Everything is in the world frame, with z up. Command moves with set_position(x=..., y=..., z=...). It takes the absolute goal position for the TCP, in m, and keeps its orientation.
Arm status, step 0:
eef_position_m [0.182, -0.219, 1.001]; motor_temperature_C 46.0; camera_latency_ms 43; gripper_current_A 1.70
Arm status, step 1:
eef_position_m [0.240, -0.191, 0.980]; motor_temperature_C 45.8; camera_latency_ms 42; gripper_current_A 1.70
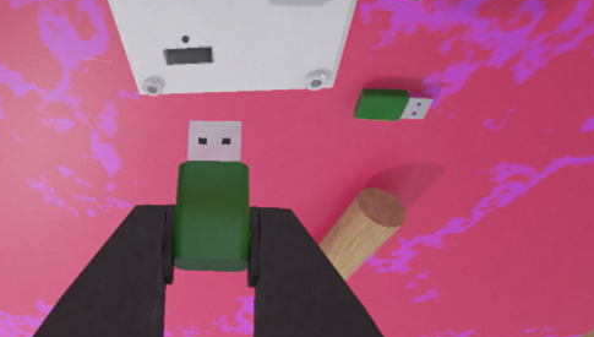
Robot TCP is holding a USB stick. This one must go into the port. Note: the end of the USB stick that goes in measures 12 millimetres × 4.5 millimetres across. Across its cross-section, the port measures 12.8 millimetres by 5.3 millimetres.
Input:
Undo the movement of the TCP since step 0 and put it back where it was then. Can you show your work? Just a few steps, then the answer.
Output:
Now at [0.240, -0.191, 0.980]
Move by [-0.058, -0.028, 0.021]
x: 0.240 - 0.058 = 0.182
y: -0.191 - 0.028 = -0.219
z: 0.980 + 0.021 = 1.001
=> set_position(x=0.182, y=-0.219, z=1.001)

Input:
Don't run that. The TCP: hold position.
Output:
set_position(x=0.240, y=-0.191, z=0.980)
